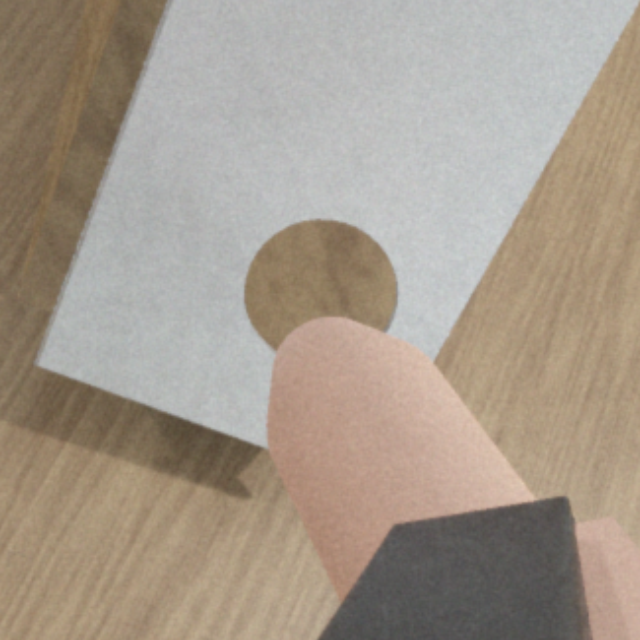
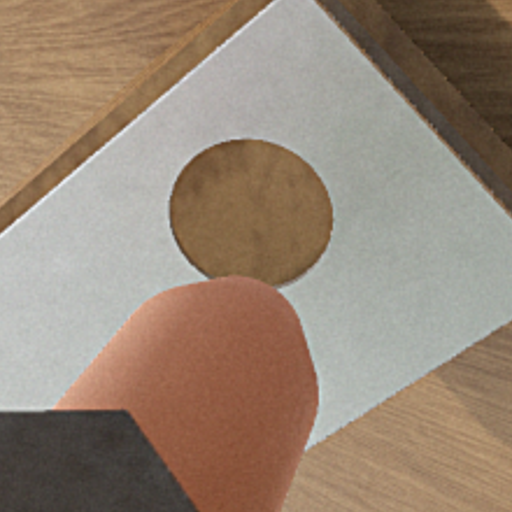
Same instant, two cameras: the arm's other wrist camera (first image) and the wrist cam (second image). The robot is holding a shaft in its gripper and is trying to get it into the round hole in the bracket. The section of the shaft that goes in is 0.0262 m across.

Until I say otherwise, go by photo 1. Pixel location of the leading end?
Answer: (328, 371)
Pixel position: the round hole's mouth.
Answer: (322, 297)
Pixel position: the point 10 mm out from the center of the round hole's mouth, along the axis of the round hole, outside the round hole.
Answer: (333, 322)
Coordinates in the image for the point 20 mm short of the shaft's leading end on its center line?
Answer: (369, 439)
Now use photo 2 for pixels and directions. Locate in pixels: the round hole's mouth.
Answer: (249, 216)
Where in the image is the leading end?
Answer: (242, 333)
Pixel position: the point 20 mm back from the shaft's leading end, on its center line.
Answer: (204, 396)
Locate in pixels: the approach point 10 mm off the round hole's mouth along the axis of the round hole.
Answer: (240, 238)
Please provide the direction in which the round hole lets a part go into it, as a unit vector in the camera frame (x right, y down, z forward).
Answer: [0.32, -0.27, 0.91]
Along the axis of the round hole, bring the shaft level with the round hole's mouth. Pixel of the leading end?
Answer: (269, 246)
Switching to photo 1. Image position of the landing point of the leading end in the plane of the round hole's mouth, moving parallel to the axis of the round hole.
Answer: (293, 278)
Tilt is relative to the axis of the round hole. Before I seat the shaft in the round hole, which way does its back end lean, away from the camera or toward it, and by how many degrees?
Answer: Away from the camera, by 2 degrees.
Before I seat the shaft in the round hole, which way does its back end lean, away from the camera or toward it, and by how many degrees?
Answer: Away from the camera, by 2 degrees.
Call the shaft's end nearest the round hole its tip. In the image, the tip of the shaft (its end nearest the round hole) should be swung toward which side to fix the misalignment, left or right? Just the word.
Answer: right
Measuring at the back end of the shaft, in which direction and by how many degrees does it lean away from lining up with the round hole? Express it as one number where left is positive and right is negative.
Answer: -6°
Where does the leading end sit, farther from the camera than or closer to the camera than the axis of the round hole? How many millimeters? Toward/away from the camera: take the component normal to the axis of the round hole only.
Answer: 4.9 mm closer
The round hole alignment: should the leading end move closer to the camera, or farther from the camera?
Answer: farther
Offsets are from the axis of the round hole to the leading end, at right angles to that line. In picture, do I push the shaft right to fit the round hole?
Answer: Yes
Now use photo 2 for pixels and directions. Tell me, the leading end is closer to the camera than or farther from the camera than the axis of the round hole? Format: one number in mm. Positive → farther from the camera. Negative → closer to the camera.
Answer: 3.8
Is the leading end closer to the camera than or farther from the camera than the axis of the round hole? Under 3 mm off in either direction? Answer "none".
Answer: farther
